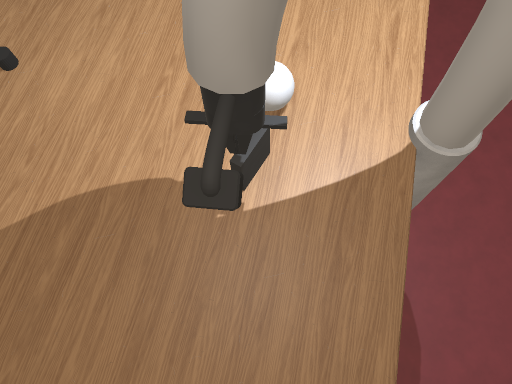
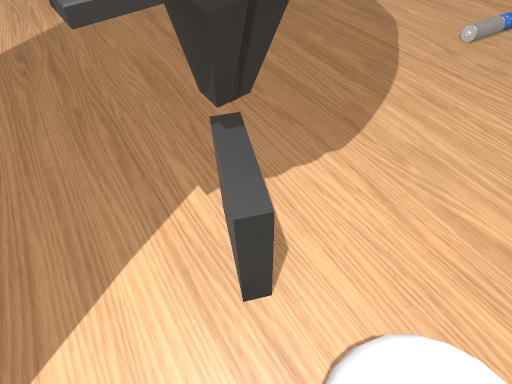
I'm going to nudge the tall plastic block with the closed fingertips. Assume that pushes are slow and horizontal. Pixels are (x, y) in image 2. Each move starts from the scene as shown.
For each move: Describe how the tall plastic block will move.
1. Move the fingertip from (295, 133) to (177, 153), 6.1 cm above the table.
It starts to tip over.
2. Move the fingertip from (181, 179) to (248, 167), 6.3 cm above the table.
It starts to tip over.
